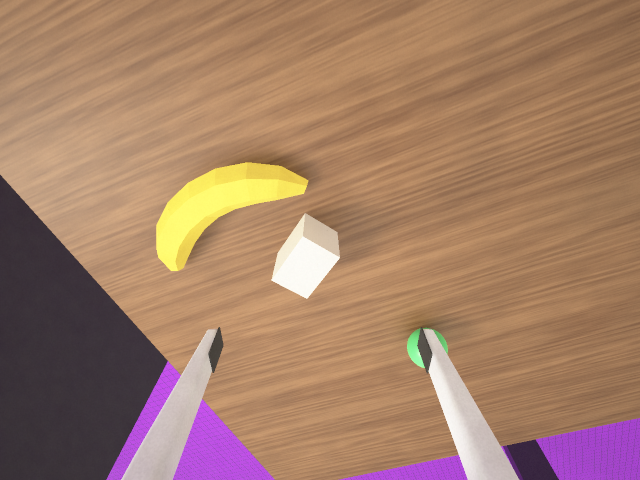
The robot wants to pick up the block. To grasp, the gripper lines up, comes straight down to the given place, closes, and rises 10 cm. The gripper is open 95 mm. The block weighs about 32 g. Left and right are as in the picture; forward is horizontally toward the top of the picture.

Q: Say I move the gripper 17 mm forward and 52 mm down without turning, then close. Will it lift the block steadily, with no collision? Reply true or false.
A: false
